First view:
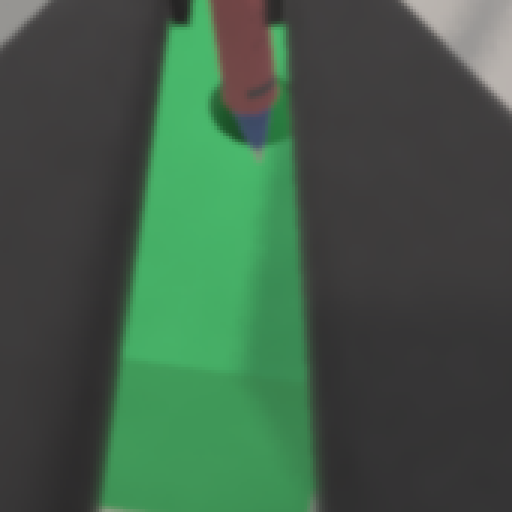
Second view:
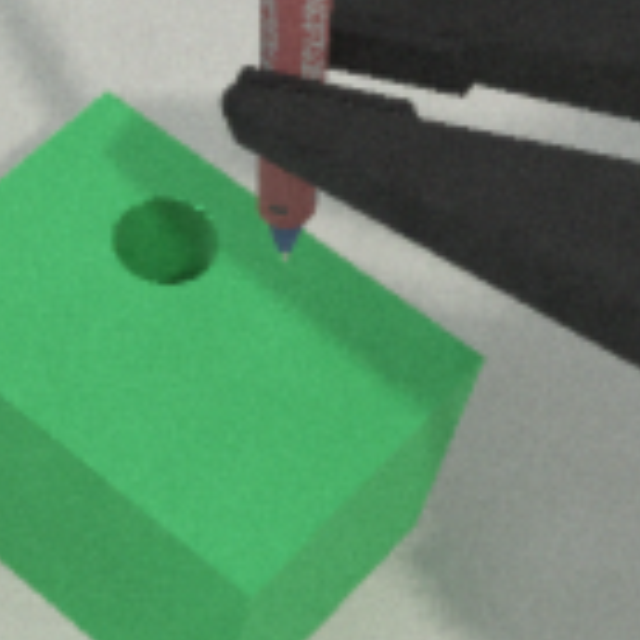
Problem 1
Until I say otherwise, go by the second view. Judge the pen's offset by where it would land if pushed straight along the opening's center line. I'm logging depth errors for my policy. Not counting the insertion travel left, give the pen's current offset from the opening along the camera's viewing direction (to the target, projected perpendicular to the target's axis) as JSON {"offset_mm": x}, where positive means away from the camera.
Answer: {"offset_mm": -8.3}
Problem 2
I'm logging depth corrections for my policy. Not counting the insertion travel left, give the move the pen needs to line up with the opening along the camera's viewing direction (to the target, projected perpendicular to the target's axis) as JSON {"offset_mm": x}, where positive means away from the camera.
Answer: {"offset_mm": 8.3}
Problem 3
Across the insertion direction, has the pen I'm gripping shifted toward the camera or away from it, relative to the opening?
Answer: It has shifted toward the camera.
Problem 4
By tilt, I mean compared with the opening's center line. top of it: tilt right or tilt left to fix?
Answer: right
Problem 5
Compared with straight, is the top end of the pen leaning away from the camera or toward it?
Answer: Toward
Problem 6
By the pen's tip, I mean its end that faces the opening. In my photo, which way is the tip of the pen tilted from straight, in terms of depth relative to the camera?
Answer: Away from the camera
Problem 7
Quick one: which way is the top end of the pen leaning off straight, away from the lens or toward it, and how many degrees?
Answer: Toward the lens, 7°
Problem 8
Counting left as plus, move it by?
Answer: 16.7 mm
